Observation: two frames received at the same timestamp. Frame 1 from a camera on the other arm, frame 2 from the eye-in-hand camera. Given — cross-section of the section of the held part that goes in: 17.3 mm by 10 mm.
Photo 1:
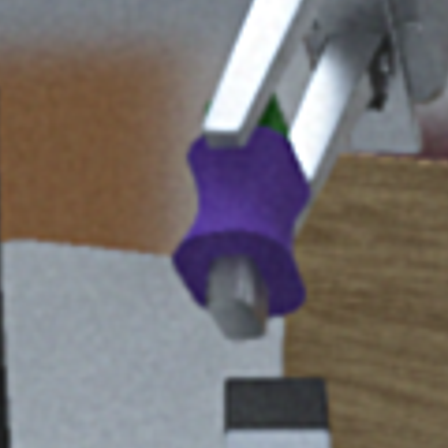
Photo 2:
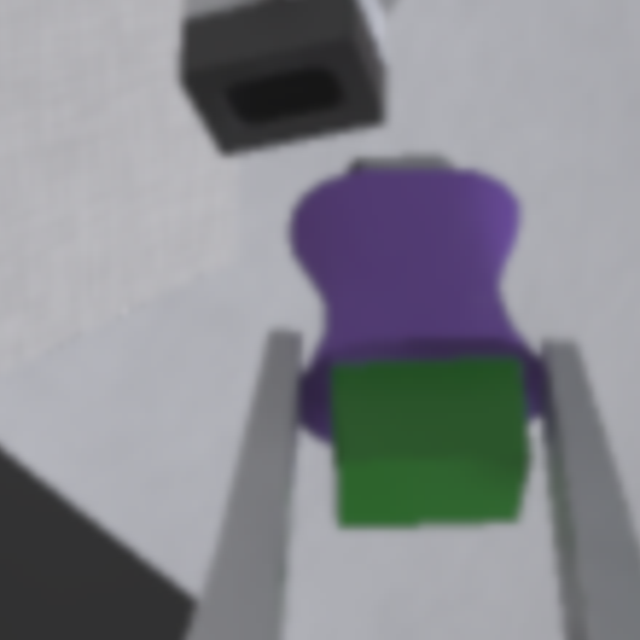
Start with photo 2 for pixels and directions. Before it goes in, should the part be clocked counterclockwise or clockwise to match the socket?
counterclockwise

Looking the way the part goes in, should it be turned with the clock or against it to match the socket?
Against it

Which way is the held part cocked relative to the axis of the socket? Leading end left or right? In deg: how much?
left, 3 degrees

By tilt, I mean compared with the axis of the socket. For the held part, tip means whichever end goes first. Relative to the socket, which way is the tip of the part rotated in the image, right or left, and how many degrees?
Left, 3 degrees

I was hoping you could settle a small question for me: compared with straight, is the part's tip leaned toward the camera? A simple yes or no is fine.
No

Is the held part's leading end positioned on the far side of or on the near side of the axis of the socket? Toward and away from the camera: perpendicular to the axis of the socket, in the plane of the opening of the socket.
far side

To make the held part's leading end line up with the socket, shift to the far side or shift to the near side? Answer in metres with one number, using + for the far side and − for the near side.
-0.0033

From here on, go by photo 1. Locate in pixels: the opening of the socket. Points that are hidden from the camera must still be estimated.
(272, 412)

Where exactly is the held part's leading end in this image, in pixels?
(236, 320)

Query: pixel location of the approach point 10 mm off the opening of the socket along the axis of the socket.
(271, 374)

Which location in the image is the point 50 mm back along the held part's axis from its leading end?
(252, 149)

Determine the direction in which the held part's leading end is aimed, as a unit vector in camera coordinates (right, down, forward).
[-0.08, 0.91, -0.40]

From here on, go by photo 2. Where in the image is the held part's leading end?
(399, 177)

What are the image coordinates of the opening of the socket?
(283, 100)

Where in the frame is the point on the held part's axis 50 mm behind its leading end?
(428, 453)

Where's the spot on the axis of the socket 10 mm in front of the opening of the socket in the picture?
(282, 149)

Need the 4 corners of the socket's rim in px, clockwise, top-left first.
(217, 89), (328, 66), (348, 110), (241, 132)

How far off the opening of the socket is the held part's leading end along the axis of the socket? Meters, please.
0.0131 m

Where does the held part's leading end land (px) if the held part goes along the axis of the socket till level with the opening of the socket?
(396, 112)

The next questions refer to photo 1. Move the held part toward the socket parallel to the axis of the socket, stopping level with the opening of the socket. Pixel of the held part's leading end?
(236, 372)
